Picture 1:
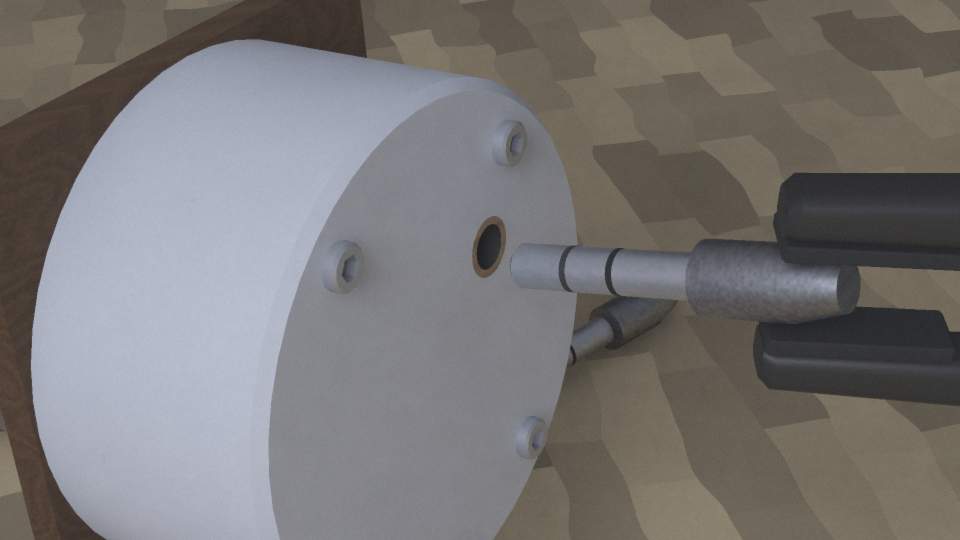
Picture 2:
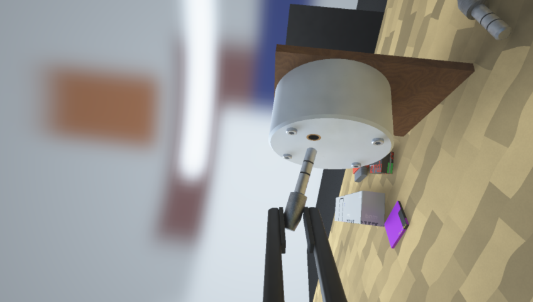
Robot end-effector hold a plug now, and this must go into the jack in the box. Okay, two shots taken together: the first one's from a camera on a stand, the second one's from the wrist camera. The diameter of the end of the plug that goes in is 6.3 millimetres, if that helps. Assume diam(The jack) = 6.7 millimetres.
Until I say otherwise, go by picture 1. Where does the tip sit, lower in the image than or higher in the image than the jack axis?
lower
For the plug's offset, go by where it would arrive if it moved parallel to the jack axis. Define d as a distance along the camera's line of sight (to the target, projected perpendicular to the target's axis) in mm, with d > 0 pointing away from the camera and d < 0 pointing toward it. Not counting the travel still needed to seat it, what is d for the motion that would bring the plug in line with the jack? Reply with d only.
2.2
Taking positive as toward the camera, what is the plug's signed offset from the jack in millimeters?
+2.2 mm
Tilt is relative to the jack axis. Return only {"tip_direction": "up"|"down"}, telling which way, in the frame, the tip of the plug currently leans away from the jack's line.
{"tip_direction": "down"}
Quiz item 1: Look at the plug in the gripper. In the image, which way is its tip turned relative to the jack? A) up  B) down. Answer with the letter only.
B
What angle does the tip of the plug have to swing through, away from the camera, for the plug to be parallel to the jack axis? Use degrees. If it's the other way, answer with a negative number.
-8
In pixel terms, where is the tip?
(519, 265)
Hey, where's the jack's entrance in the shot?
(489, 246)
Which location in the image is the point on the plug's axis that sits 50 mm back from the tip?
(848, 287)
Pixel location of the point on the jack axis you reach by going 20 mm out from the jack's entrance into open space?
(612, 275)
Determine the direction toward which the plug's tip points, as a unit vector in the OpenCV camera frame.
[-0.79, -0.05, 0.61]
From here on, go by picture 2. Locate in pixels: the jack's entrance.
(313, 137)
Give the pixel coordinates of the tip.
(312, 149)
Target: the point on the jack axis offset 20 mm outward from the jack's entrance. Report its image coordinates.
(311, 167)
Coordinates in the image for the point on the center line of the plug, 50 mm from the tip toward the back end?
(288, 229)
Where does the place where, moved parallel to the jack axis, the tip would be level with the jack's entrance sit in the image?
(313, 139)
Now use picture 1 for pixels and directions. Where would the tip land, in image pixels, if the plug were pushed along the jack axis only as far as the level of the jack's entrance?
(479, 255)
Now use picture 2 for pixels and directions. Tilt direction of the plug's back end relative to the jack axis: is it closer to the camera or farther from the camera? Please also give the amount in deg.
farther, 1°
